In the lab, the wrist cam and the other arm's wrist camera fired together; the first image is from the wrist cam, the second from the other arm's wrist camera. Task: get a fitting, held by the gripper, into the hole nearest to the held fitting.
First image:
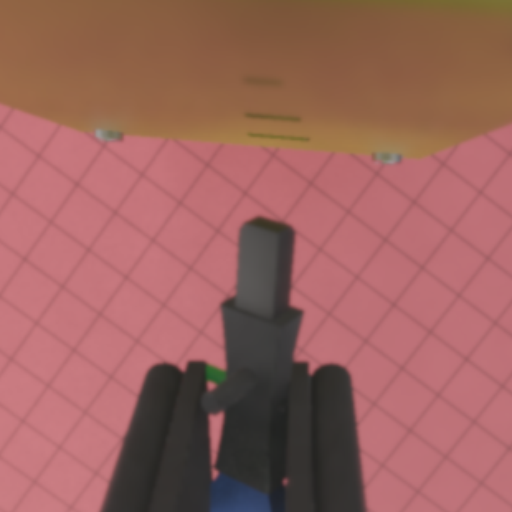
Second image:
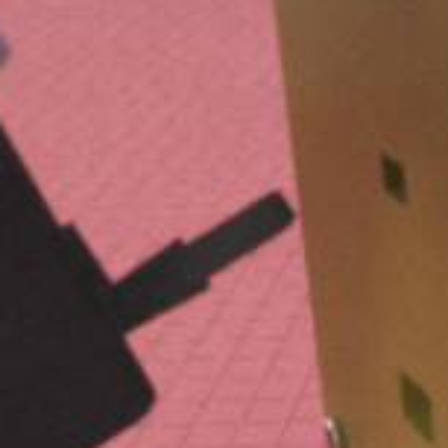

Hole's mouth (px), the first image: [272, 117]
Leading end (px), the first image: [267, 223]
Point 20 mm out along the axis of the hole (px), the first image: [256, 332]
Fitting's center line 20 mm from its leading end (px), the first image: [256, 402]
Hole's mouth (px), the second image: [393, 178]
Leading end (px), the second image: [287, 205]
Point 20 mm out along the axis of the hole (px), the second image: [163, 232]
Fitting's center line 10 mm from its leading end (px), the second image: [182, 271]
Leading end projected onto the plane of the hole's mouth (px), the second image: [394, 180]
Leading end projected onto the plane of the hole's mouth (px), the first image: [276, 117]
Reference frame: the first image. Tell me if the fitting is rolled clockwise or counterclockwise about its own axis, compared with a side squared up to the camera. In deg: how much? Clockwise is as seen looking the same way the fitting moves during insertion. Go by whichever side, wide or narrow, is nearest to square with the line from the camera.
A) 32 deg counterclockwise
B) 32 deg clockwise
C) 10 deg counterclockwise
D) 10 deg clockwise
A
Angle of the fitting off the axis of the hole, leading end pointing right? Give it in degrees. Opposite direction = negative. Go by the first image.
-1
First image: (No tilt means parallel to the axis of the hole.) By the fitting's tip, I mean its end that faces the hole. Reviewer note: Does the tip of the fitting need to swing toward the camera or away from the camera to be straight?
The tip needs to swing 20° away from the camera.
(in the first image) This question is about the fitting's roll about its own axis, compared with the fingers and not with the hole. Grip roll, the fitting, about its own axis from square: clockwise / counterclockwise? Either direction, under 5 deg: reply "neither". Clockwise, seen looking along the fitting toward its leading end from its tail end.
Counterclockwise
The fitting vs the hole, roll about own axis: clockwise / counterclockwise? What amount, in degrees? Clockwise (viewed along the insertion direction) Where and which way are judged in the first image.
30 deg counterclockwise
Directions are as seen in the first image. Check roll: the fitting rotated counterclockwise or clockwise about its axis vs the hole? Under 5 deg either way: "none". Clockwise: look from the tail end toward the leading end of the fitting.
Counterclockwise
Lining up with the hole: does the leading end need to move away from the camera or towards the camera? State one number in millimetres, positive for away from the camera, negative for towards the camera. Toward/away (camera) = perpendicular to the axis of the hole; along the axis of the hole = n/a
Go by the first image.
-0.1
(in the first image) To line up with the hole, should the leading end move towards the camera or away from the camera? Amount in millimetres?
0.1 mm towards
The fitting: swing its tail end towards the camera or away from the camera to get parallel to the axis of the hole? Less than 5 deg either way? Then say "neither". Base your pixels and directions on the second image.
Towards
